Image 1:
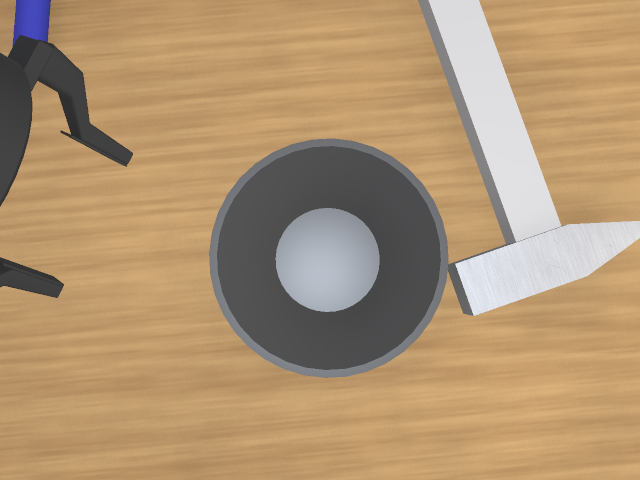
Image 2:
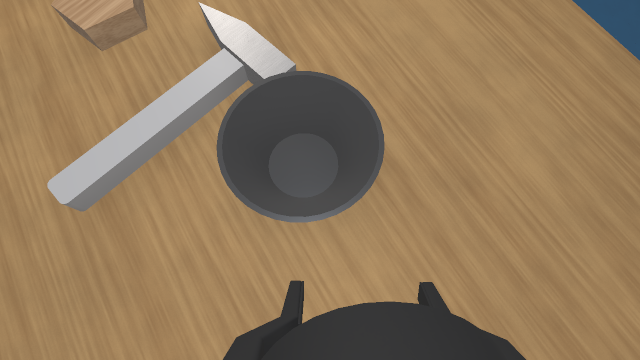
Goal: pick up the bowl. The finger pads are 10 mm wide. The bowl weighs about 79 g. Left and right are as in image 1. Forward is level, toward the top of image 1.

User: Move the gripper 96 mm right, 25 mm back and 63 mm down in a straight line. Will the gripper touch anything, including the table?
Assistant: Yes
